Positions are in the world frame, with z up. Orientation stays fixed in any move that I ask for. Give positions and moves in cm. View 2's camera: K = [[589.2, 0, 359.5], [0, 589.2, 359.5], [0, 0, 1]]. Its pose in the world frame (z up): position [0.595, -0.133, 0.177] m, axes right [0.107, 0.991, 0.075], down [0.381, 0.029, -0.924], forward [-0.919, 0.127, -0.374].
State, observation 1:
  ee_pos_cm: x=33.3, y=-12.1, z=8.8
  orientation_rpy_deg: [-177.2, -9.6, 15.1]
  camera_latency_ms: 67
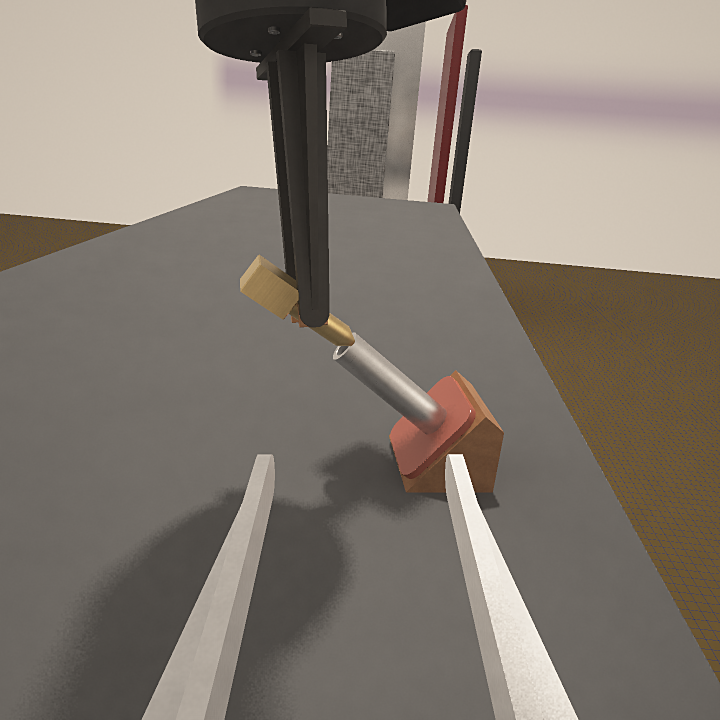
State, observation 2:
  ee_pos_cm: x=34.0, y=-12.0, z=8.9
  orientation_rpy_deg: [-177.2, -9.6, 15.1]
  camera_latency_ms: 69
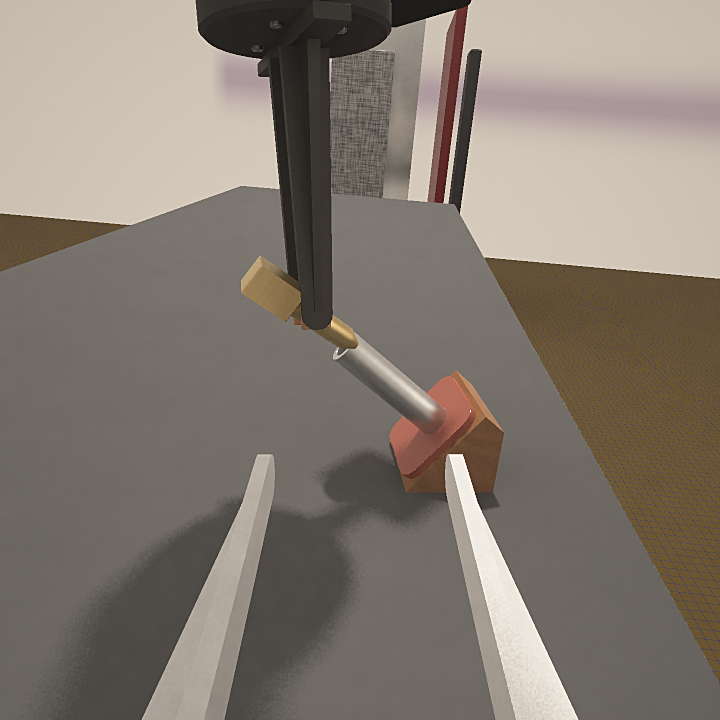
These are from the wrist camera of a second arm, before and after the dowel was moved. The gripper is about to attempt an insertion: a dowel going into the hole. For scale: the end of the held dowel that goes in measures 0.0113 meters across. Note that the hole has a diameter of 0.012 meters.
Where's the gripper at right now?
x=34.0, y=-12.0, z=8.9
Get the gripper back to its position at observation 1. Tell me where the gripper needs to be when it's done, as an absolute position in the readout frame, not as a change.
x=33.3, y=-12.1, z=8.8
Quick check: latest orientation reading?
[-177.2, -9.6, 15.1]
